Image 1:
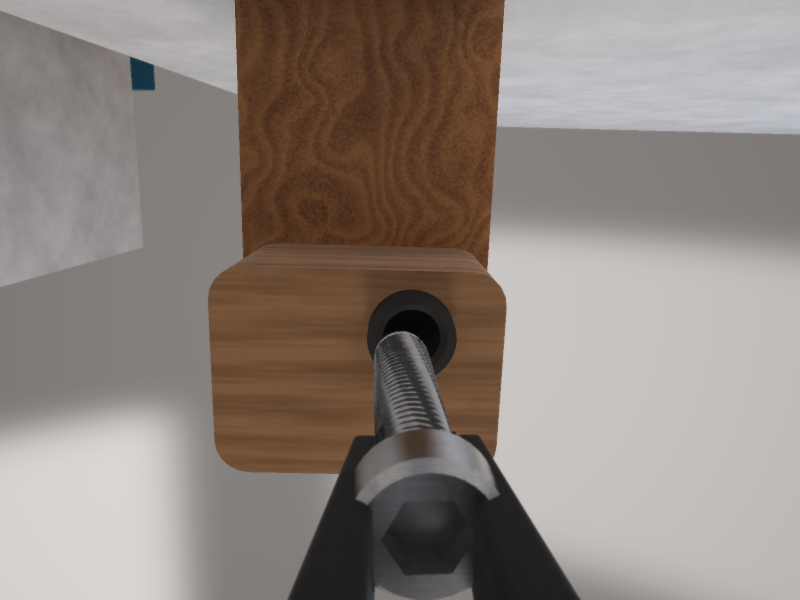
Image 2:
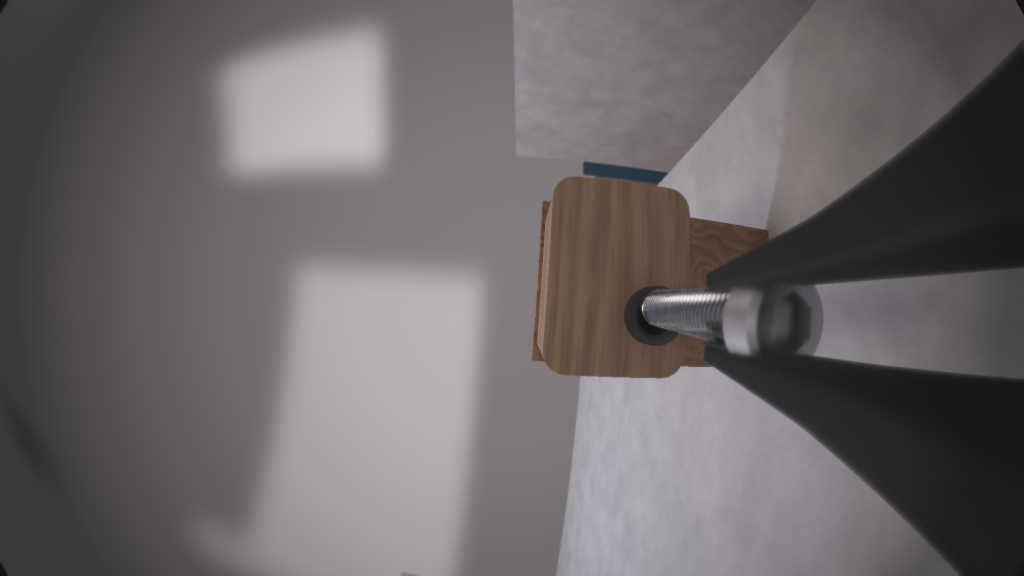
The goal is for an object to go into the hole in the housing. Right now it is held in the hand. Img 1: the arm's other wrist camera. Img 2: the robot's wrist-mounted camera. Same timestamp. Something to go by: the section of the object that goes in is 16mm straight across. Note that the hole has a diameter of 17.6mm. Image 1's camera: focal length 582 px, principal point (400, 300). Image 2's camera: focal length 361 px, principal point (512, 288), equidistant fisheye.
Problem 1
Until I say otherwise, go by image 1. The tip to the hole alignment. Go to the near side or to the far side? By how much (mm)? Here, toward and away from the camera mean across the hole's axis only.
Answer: near side, 2.6 mm

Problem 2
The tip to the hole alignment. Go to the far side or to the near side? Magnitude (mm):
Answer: near side, 2.6 mm

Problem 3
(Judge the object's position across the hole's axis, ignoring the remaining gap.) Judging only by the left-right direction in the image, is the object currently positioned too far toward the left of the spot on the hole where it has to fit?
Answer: Yes

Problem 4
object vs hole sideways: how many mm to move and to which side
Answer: 3.6 mm, right

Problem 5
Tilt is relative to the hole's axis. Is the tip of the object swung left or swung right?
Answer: It's swung left.

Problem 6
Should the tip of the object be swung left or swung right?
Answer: It should be swung right.
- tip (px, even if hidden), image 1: (400, 356)
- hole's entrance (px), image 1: (411, 339)
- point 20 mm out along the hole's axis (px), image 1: (414, 361)
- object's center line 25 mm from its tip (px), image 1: (405, 388)
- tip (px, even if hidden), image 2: (658, 308)
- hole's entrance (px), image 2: (657, 315)
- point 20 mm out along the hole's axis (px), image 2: (676, 317)
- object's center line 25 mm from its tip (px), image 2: (683, 311)
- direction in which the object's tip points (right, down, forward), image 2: [0.03, 0.01, 1.00]
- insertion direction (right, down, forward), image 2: [0.02, 0.05, 1.00]
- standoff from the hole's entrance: 7.4 mm
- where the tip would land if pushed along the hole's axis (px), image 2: (652, 308)
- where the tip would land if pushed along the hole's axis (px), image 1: (400, 348)

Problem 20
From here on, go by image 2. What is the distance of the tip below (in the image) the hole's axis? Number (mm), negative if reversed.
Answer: -3.4

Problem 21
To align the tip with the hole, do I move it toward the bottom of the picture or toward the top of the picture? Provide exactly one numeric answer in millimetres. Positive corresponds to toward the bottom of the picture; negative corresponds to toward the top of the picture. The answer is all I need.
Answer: +3.4
